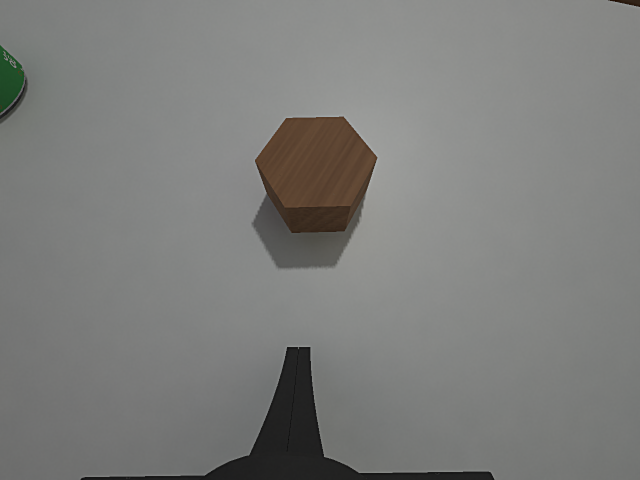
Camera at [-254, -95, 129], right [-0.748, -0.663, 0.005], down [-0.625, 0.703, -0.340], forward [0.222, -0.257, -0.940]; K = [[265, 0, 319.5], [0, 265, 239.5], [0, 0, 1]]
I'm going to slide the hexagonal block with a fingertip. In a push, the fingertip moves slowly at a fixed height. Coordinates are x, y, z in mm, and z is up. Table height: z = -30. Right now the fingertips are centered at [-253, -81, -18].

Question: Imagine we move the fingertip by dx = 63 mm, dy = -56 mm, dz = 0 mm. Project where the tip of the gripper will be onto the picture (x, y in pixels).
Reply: [286, 207]

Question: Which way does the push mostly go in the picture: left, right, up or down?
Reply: up

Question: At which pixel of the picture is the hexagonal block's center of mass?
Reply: [316, 177]

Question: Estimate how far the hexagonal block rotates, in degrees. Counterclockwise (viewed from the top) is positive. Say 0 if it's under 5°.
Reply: -13

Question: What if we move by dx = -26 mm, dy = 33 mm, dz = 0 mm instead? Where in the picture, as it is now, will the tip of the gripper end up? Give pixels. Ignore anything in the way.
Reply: [292, 454]

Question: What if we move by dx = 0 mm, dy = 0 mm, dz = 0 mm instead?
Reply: [299, 355]

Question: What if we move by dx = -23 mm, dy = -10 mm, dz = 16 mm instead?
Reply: [349, 377]
